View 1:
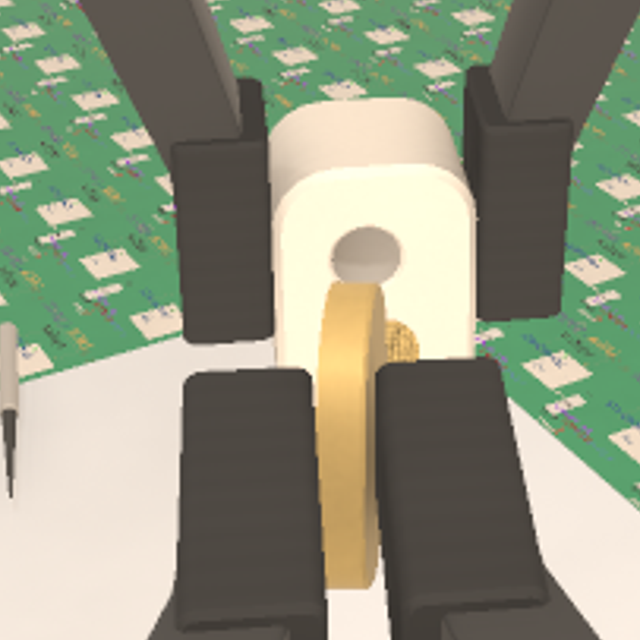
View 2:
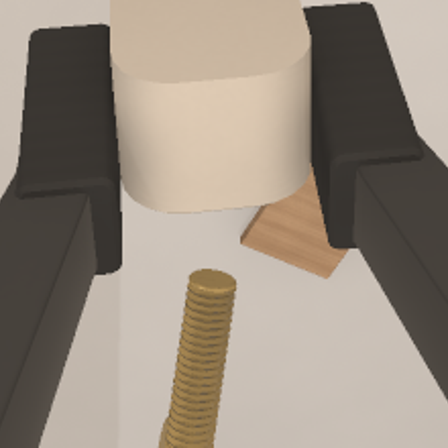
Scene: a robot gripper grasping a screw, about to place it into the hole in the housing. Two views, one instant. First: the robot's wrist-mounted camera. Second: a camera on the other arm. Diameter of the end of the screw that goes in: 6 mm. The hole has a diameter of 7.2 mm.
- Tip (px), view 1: (388, 349)
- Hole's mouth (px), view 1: (366, 259)
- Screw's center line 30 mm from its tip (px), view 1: (350, 439)
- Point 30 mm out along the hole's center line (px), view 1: (403, 430)
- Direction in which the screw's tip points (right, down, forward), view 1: [0.03, -0.09, 1.00]
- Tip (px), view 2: (213, 278)
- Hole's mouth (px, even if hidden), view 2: (205, 154)
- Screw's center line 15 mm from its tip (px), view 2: (195, 401)
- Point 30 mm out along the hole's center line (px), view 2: (215, 353)
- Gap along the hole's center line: 18 mm
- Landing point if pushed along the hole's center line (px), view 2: (207, 157)
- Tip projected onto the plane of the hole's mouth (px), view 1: (368, 255)
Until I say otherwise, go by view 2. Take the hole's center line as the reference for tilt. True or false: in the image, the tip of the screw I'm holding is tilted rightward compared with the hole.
True
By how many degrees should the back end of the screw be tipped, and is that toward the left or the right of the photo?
11.0°, toward the right.
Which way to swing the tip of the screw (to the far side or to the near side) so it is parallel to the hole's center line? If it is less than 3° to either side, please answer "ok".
Near side
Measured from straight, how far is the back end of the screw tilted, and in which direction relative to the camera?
20.5°, toward the camera
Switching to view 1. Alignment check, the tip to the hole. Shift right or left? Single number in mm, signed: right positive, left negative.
0
